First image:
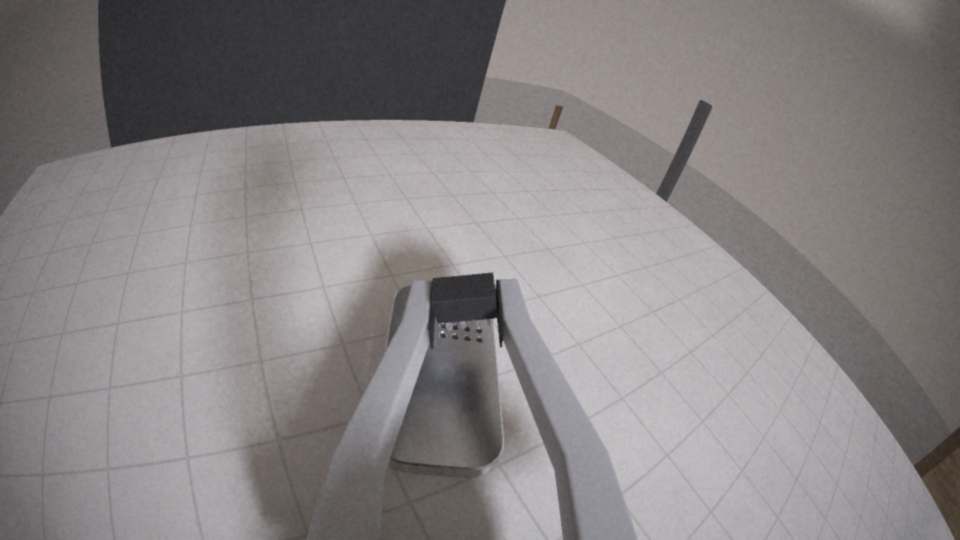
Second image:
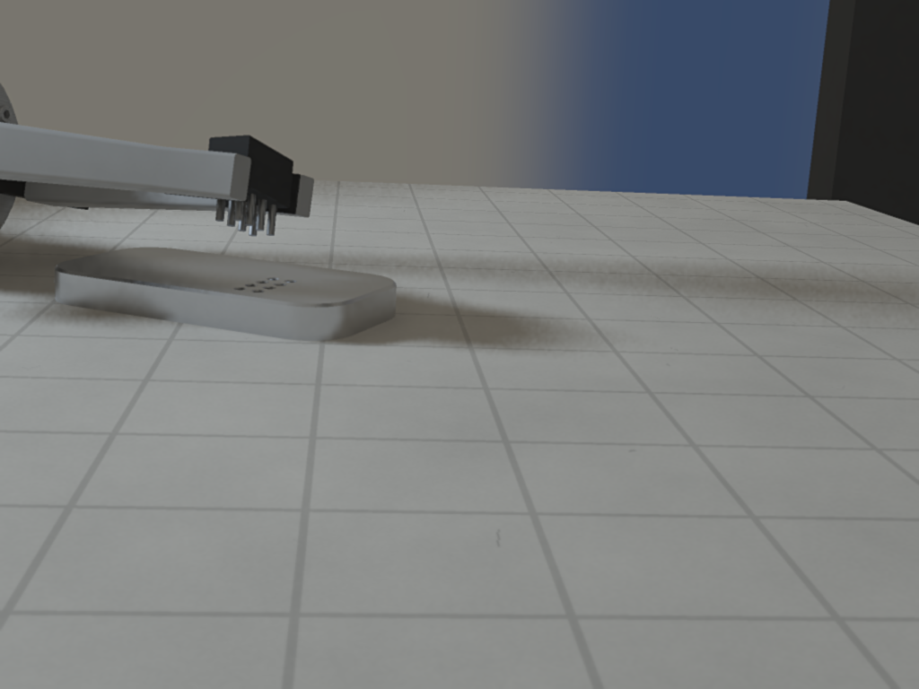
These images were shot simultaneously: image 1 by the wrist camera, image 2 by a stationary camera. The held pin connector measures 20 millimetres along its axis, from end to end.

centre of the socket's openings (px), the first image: (461, 332)
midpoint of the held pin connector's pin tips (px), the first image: (470, 321)
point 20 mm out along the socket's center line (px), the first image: (472, 298)
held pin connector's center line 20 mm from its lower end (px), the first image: (462, 286)
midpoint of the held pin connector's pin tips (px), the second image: (245, 228)
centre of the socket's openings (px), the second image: (265, 284)
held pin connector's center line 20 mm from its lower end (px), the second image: (252, 148)
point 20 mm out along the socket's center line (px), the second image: (266, 203)
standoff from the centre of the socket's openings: 13.5 mm
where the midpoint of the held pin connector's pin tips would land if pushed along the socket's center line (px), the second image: (245, 282)
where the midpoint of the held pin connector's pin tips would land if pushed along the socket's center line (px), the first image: (462, 343)
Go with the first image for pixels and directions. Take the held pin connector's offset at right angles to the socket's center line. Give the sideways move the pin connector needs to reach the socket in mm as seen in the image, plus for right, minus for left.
-1.8 mm
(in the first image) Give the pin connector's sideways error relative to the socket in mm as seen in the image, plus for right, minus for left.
+1.8 mm
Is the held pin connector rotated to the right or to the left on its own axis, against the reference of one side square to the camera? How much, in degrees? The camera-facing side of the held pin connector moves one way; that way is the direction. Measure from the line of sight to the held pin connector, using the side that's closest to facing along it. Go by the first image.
left, 9.1°
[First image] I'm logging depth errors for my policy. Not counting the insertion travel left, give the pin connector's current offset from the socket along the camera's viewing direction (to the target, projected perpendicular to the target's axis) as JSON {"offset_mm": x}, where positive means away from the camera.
{"offset_mm": -5.4}
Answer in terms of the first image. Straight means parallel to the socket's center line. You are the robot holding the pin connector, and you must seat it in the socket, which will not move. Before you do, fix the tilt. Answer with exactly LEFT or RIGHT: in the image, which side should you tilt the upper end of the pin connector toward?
RIGHT
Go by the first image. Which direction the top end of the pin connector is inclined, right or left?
It is inclined to the left.
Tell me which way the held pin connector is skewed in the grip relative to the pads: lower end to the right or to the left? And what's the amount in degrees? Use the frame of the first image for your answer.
right, 7.1°
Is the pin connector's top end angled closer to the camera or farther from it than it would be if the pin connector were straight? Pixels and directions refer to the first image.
It's angled closer to the camera.
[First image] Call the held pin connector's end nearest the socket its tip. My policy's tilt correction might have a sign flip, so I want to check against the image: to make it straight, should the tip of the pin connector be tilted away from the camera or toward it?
The tip should be tilted toward the camera.
